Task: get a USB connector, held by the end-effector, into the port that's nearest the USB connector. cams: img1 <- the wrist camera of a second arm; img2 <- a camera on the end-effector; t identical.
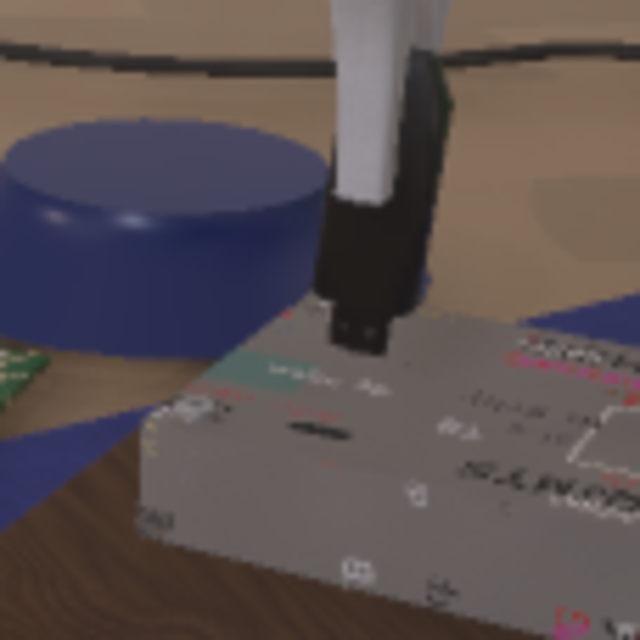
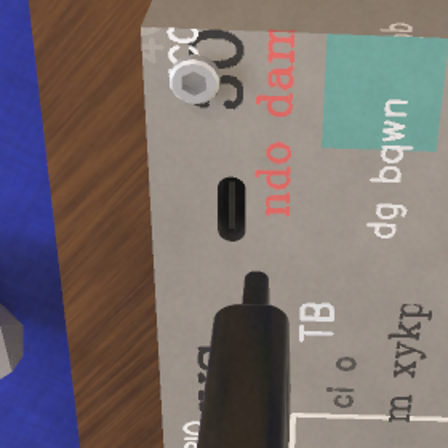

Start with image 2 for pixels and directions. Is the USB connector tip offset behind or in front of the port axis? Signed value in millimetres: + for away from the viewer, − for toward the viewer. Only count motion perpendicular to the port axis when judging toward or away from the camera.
3
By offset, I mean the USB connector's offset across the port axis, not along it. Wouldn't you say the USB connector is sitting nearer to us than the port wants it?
No
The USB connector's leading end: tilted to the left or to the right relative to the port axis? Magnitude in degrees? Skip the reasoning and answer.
Left, 1°
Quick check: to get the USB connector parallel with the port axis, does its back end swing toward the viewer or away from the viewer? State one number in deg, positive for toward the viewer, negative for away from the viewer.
4
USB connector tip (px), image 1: (356, 348)
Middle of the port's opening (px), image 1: (320, 430)
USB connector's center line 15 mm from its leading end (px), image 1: (373, 244)
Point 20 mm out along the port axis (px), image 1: (330, 292)
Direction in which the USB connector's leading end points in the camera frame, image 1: [-0.10, 0.88, 0.47]
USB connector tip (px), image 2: (257, 298)
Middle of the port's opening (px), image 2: (231, 209)
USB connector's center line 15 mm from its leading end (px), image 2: (247, 422)
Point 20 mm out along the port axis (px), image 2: (212, 337)
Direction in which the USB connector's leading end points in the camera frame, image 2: [0.00, -0.52, 0.86]
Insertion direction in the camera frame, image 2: [0.00, -0.45, 0.89]
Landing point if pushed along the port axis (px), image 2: (263, 231)
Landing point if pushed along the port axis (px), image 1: (350, 425)
